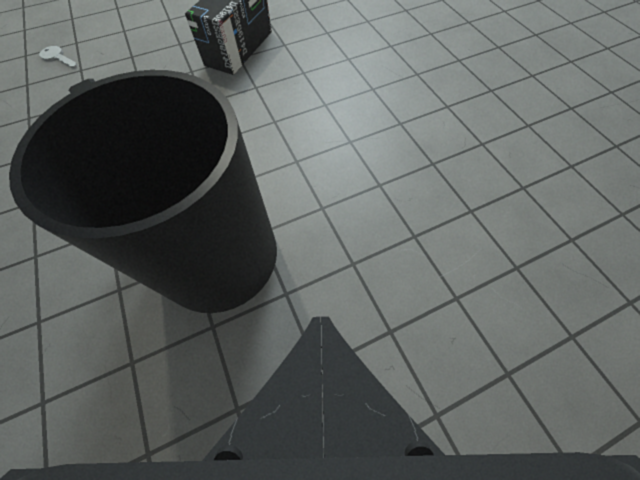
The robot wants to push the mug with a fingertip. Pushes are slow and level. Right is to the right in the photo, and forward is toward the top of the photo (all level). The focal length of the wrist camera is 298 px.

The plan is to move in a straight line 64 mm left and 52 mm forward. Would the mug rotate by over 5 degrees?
No.

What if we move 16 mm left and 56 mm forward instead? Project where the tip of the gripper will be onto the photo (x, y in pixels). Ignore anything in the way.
(291, 219)

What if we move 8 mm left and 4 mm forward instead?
(303, 316)
